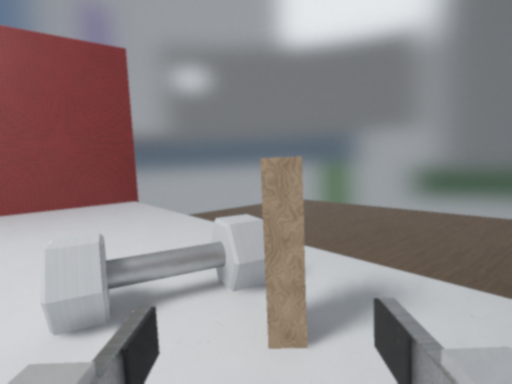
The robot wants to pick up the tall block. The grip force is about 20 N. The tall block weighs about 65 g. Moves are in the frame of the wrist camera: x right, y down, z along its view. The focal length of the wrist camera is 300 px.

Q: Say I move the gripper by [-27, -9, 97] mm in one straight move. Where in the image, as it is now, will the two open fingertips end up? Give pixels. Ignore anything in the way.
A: [165, 252] and [278, 247]

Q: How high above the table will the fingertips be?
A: 61 mm

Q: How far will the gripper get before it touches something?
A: About 82 mm

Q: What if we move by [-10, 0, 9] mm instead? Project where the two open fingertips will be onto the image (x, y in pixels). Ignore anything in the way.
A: [139, 319] and [337, 311]

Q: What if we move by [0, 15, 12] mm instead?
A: [168, 352] and [361, 345]
